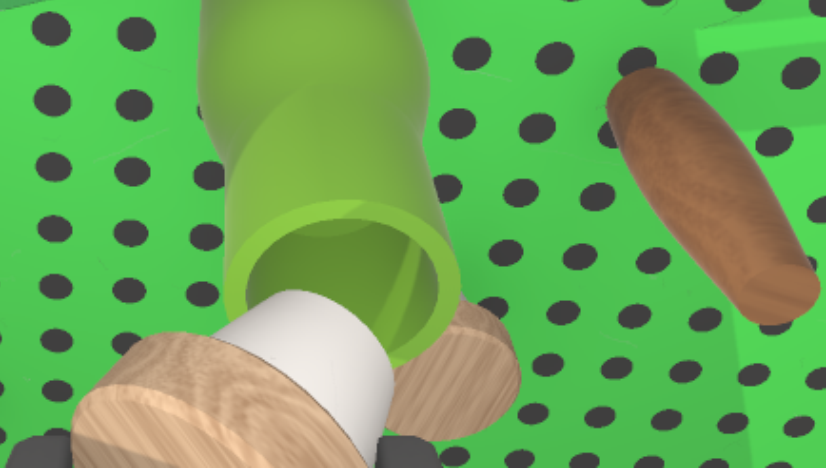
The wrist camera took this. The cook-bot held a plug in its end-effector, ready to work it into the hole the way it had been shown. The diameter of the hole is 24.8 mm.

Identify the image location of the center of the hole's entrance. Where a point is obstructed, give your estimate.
(342, 294)

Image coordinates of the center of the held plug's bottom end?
(323, 354)

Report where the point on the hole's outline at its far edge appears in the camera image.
(350, 363)

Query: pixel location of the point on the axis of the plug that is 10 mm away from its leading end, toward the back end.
(280, 413)

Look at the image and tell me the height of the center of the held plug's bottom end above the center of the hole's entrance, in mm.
10.1

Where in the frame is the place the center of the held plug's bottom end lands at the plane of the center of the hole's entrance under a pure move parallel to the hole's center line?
(317, 294)
